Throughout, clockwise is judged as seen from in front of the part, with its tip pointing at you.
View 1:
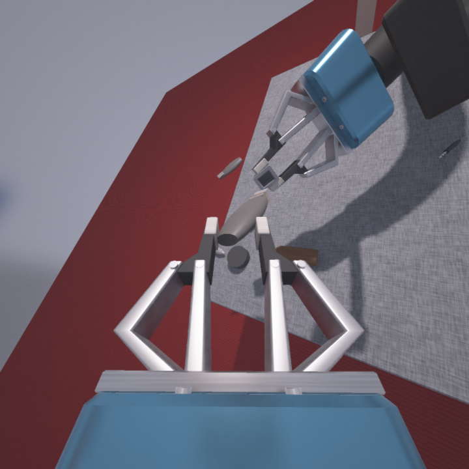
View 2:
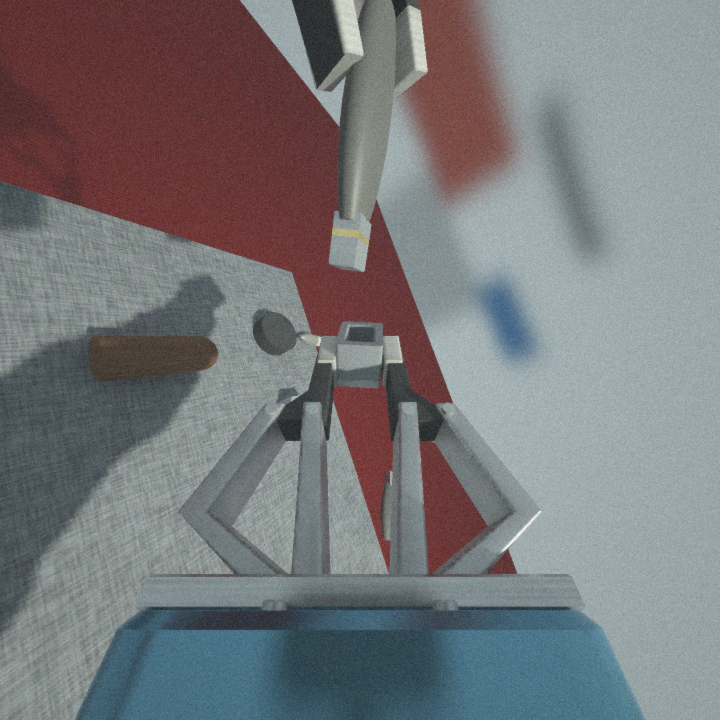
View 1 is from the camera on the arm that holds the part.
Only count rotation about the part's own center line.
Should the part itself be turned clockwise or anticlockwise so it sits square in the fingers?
Anticlockwise
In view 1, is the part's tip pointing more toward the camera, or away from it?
Away
